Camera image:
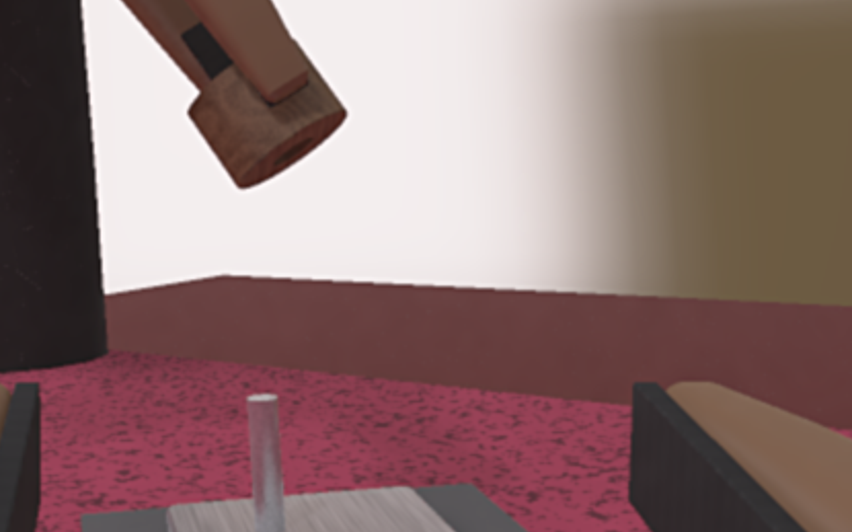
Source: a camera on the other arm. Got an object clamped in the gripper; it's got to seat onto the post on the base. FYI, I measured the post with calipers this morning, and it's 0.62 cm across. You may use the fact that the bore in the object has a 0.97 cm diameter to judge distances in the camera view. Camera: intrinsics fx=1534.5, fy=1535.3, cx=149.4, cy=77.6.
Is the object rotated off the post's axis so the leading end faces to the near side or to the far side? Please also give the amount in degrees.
15° to the near side

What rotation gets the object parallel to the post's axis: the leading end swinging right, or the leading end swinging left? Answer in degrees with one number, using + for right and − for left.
-31
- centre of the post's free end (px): (262, 397)
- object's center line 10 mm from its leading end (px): (266, 112)
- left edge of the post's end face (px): (247, 398)
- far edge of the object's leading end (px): (300, 160)
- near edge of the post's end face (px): (262, 400)
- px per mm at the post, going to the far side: 0.9
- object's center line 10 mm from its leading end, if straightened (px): (290, 102)
